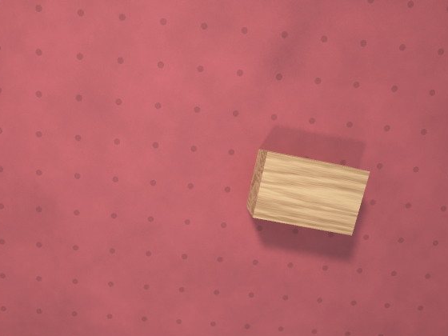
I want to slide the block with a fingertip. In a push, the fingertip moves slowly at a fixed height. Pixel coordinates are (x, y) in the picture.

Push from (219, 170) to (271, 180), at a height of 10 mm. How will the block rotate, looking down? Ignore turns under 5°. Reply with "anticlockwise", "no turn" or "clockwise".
no turn
